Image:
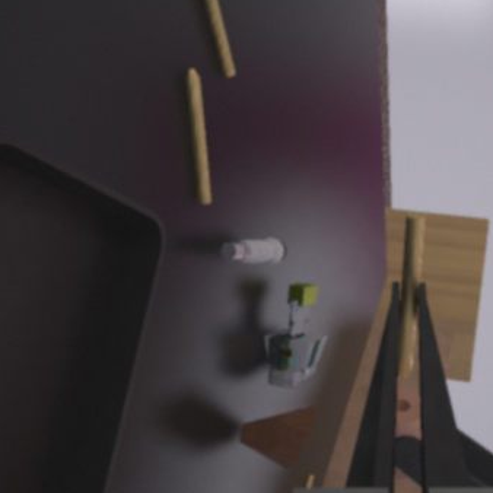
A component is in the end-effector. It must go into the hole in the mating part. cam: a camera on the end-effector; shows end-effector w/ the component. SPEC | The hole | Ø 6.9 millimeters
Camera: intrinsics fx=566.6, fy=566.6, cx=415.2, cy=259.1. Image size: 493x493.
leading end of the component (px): [403, 375]
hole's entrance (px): [401, 405]
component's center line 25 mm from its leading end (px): [407, 317]
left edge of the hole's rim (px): [392, 404]
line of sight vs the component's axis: 53°
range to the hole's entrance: 21.9 cm
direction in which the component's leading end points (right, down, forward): [-0.07, 0.90, 0.42]
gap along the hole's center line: 12 mm
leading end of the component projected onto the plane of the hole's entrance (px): [400, 402]
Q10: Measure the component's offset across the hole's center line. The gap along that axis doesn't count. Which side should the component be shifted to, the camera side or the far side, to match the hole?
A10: The camera side, 1 mm.
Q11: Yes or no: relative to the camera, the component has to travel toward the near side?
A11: Yes
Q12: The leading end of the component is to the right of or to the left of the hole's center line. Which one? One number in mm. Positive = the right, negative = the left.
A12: 0
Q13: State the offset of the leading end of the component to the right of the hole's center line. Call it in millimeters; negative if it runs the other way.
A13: 0
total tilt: 0°
